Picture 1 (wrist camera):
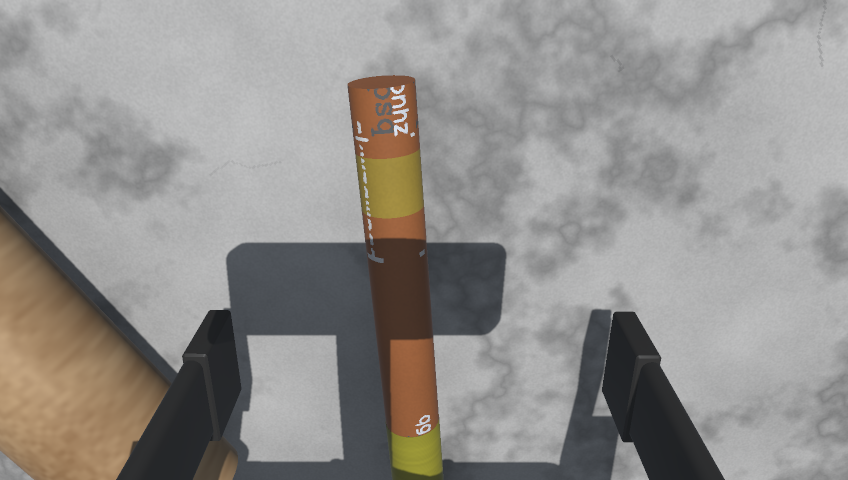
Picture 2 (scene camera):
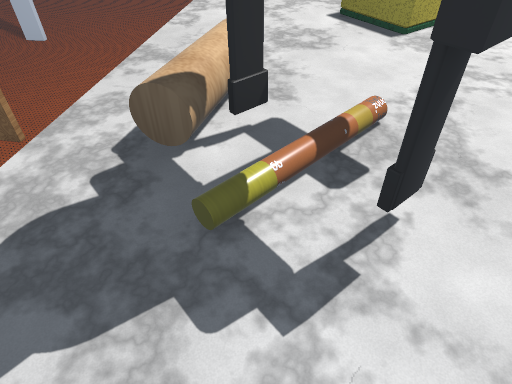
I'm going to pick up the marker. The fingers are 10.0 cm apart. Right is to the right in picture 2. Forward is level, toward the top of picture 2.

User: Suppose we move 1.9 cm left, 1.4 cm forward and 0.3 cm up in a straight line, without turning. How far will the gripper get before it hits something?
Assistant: About 1.4 cm
